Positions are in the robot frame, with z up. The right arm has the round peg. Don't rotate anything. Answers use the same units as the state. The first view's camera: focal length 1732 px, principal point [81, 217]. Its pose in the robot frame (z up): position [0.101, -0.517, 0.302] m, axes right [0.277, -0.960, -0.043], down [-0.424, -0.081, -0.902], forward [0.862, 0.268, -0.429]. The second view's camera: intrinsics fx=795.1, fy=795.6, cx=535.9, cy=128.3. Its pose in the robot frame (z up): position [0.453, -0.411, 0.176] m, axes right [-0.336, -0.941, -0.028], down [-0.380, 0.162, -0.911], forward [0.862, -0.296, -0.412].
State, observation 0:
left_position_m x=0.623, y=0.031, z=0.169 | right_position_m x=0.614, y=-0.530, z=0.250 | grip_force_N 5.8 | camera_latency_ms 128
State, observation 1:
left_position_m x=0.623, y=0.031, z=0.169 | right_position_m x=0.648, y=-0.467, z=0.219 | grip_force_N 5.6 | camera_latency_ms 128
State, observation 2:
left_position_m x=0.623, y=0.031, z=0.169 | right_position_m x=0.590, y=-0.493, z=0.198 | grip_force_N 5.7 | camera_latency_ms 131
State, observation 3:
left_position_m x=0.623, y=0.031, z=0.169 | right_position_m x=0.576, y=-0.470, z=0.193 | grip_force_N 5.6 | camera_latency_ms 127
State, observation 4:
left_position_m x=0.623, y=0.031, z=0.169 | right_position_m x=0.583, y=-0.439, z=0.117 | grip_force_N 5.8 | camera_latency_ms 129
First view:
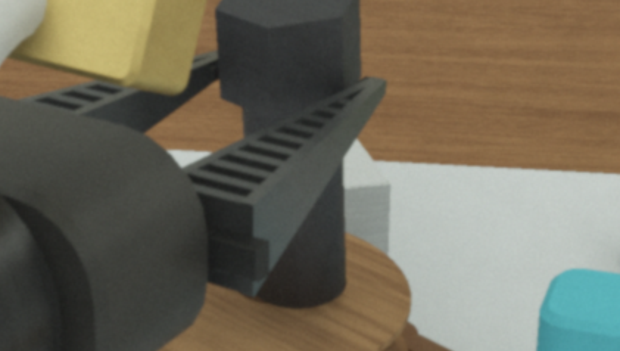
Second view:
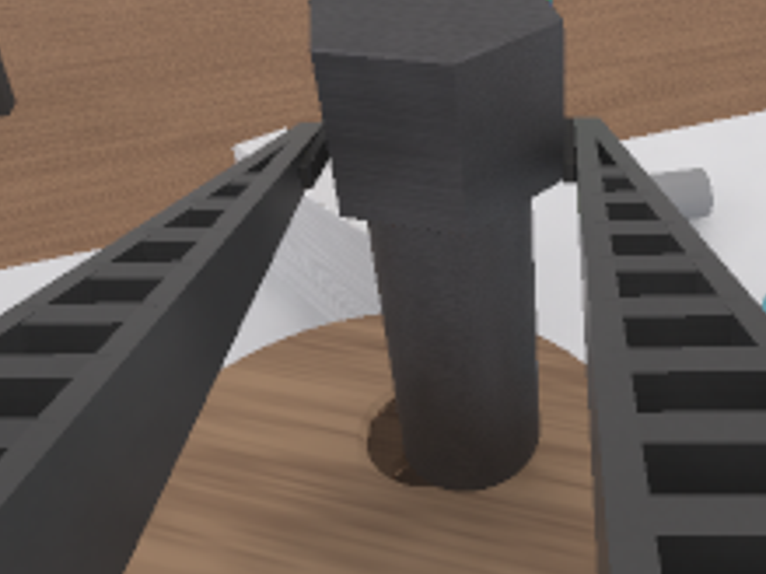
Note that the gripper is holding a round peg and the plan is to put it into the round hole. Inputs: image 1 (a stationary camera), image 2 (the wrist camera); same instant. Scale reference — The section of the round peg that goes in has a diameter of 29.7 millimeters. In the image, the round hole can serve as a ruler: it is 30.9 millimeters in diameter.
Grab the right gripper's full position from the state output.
x=0.583, y=-0.439, z=0.117
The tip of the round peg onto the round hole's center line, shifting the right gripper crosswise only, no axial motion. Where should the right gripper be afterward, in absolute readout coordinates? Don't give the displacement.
x=0.590, y=-0.432, z=0.117
